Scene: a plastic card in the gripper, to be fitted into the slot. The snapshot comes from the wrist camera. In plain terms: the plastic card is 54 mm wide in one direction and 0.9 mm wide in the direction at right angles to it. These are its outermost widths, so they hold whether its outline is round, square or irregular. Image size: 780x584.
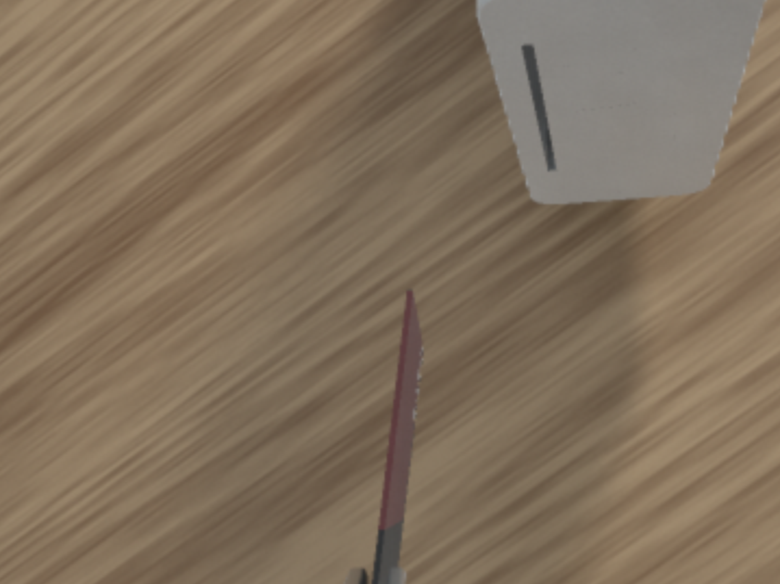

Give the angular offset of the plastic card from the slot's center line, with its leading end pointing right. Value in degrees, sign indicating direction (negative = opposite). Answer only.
+8

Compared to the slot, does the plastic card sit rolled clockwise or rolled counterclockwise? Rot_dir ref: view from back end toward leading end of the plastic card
clockwise

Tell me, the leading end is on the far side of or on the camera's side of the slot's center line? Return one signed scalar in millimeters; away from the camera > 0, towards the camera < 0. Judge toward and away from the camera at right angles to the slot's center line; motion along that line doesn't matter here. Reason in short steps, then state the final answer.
Leading end at (416, 323), slot at (541, 117)
Gap along the axis ≈ 36.5 mm
Pushed straight in, it lands at (413, 118)
Its miss has a component of 3.8 px towards the camera
Scale that way ≈ 2.29 px/mm
Offset = 3.8 / 2.29 = 1.7 mm
Answer: -1.7
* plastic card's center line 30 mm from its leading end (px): (395, 501)
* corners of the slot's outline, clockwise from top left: (521, 47), (533, 45), (556, 169), (547, 170)
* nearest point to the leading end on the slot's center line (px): (549, 321)
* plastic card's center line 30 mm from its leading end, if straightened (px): (420, 502)
